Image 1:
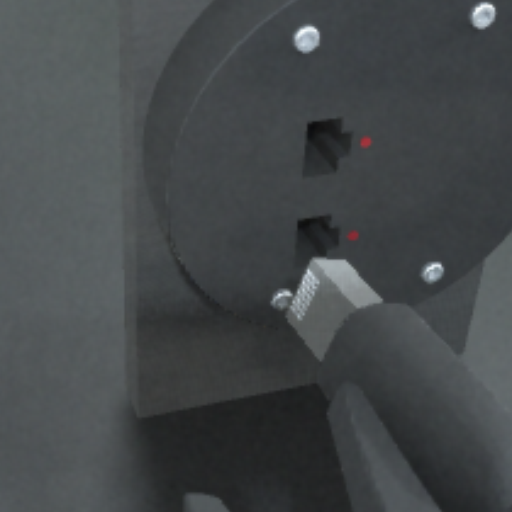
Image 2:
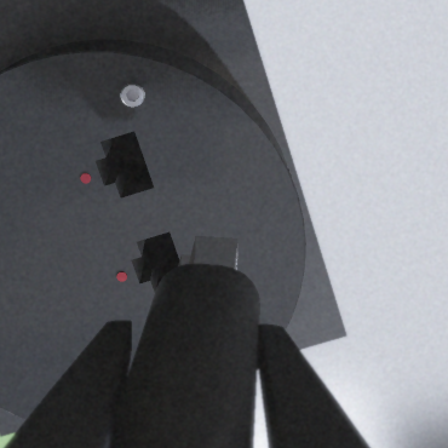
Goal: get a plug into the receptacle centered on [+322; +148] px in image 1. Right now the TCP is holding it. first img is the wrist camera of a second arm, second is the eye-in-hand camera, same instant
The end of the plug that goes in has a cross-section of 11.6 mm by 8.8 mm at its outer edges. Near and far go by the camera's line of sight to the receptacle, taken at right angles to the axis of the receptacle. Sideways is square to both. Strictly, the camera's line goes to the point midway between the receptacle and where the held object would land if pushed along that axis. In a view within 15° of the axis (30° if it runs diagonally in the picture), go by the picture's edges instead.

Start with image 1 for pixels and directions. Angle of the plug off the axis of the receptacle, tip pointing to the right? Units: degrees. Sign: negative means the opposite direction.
-5

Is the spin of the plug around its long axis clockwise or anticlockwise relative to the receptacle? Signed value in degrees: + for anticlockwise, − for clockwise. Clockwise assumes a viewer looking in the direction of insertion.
-20

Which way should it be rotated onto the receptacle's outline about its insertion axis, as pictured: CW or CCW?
CCW

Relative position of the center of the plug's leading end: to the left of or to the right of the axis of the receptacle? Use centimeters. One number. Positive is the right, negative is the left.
-1.5

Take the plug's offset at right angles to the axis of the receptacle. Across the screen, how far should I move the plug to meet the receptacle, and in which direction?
15 mm to the right

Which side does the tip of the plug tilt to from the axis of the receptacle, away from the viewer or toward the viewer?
Toward

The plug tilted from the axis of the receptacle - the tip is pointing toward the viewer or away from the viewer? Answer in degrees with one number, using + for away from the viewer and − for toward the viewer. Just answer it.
-3
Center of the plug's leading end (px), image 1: (314, 287)
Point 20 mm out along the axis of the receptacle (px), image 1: (372, 207)
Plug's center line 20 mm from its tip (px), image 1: (383, 369)
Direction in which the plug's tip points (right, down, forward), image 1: [-0.33, -0.51, 0.80]
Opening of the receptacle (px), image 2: (162, 263)
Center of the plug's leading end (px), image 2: (215, 270)
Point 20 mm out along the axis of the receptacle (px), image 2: (155, 313)
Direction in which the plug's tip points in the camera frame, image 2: [0.09, -0.22, 0.97]
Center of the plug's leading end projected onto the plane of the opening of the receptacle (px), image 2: (213, 208)
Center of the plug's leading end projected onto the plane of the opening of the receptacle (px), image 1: (251, 195)
